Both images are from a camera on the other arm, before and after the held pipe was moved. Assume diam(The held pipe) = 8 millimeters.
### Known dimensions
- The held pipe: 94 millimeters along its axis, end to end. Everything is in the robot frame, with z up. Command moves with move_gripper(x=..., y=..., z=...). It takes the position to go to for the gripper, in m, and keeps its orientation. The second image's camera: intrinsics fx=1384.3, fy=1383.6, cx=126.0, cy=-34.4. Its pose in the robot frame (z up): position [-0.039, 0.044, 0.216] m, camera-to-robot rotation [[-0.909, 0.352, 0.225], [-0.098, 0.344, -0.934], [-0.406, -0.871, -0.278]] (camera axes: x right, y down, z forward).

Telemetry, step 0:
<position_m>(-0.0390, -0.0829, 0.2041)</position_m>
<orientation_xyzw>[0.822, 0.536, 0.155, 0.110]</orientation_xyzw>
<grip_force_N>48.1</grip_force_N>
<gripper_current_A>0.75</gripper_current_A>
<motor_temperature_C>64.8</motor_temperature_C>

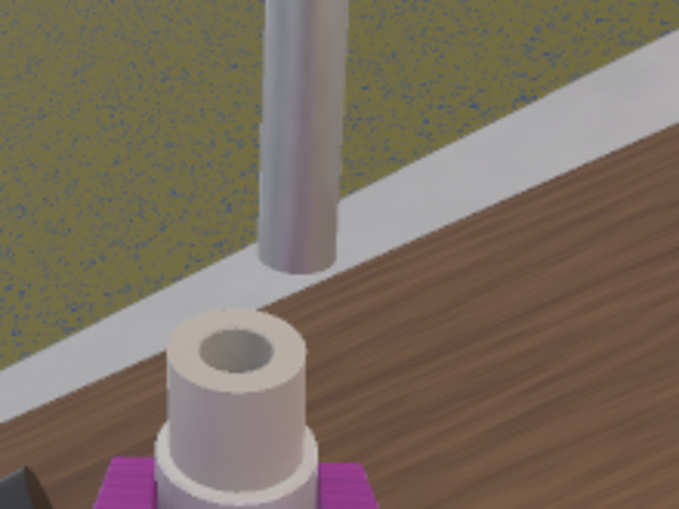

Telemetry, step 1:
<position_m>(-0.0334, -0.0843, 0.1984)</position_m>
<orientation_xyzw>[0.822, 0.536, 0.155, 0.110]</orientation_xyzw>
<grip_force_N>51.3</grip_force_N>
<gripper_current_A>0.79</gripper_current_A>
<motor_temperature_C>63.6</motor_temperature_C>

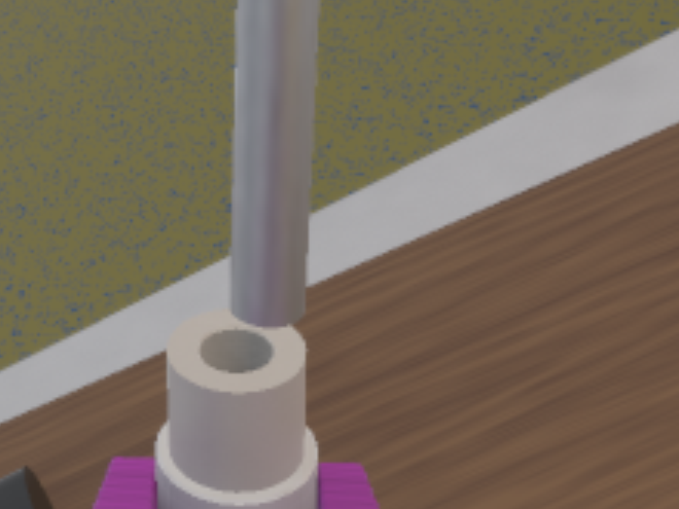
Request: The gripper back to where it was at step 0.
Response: move_gripper(x=-0.0390, y=-0.0829, z=0.2041)
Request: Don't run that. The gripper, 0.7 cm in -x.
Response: move_gripper(x=-0.0404, y=-0.0843, z=0.1984)
